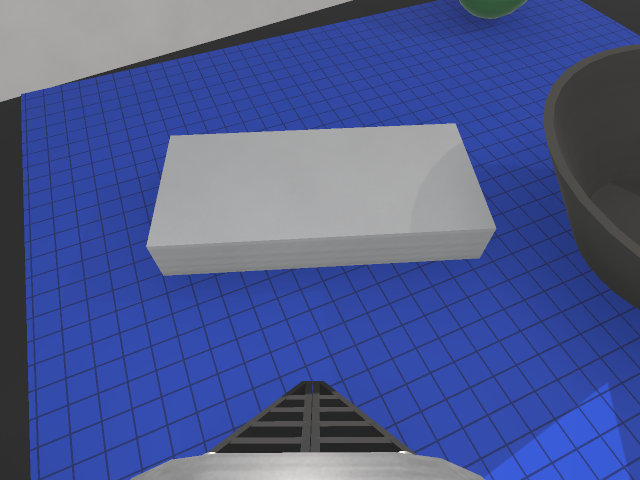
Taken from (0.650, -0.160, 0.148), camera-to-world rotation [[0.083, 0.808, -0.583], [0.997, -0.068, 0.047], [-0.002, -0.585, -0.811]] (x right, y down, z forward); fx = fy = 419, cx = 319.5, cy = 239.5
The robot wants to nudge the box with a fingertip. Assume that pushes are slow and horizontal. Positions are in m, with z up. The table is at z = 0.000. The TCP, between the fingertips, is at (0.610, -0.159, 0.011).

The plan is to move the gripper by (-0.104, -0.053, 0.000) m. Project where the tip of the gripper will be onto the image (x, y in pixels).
(180, 167)

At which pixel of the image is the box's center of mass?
(318, 194)

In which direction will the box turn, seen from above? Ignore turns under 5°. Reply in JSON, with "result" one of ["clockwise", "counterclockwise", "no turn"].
{"result": "clockwise"}

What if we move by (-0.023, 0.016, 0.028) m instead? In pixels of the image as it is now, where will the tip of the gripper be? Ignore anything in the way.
(360, 277)

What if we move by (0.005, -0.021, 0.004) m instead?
(246, 404)
